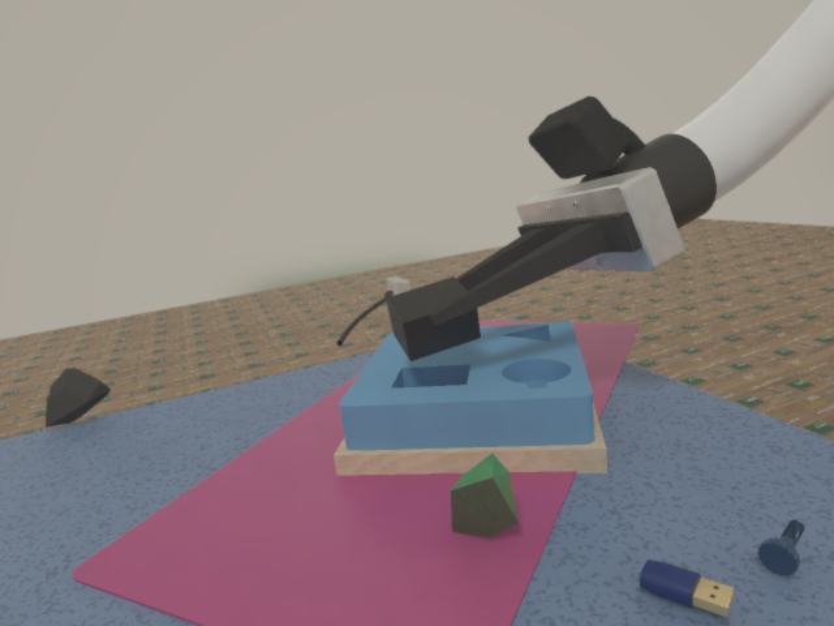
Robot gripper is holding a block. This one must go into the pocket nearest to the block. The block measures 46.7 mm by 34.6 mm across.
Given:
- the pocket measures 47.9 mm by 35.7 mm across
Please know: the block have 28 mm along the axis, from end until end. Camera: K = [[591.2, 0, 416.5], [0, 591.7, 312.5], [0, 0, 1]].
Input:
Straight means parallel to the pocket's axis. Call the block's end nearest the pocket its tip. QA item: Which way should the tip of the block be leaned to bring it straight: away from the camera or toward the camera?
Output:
The tip should be leaned 16° toward the camera.
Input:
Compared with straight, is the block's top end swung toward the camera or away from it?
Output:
The top end is swung toward the camera.
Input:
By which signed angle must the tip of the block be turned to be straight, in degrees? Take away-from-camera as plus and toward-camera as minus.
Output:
-16°
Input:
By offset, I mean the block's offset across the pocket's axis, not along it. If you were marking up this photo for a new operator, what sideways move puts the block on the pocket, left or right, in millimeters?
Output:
Left, 6 mm
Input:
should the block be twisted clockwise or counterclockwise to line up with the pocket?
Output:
clockwise
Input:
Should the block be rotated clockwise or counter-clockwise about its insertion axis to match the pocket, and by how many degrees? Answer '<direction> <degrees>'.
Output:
clockwise 27
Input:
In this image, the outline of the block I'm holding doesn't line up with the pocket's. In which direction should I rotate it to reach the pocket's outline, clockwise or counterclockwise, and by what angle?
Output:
Clockwise, 27°.
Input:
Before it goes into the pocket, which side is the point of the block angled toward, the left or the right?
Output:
It's angled toward the right.
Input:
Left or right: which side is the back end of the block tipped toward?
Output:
Left
